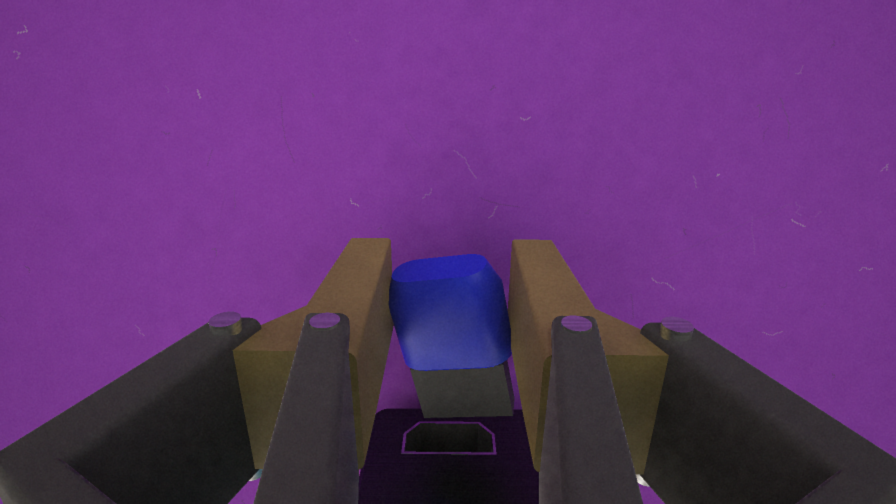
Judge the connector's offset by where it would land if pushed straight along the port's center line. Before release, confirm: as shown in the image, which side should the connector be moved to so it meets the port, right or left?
Left

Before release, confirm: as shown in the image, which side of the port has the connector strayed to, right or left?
Right

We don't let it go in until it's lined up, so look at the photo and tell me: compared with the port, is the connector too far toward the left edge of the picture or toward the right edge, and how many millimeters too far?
Toward the right edge, 5.4 mm

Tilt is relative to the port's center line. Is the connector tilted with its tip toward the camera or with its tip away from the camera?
It's tilted 3° with its tip away from the camera.

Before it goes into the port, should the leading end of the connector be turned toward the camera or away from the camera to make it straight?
toward

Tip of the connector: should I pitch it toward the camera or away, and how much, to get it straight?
Toward, 3°

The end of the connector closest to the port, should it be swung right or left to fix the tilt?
It should be swung left.

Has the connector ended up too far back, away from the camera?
No

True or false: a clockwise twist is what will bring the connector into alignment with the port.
False
